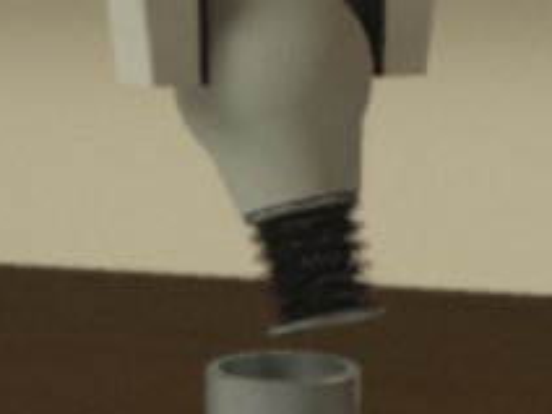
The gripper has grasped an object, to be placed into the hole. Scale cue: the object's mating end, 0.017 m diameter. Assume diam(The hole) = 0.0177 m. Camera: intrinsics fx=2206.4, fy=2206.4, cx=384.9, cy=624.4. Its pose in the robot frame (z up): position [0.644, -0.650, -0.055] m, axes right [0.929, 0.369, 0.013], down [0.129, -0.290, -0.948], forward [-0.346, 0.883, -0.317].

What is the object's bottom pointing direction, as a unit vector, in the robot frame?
[0.28, -0.10, -0.95]
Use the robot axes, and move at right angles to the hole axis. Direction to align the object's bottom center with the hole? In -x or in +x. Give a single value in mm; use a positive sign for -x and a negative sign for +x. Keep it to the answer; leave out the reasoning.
5
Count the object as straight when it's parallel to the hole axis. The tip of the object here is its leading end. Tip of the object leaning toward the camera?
Yes
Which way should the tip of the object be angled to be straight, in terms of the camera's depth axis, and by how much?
Away from the camera, 12°
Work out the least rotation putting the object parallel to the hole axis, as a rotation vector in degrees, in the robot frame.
[6, 17, 0]
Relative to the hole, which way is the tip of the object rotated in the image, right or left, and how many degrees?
Right, 13 degrees
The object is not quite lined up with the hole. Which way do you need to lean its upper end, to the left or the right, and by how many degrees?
To the right, 13°
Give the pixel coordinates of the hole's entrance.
[282, 366]
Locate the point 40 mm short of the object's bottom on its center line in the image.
[264, 36]
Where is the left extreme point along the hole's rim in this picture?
[218, 366]
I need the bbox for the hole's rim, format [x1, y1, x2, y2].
[218, 353, 347, 380]
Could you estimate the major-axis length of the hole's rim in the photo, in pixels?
129 px
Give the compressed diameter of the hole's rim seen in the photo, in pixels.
27 px
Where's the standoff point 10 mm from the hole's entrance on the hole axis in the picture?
[282, 294]
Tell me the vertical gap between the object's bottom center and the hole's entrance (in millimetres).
5 mm
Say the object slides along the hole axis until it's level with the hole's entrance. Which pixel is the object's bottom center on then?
[327, 363]
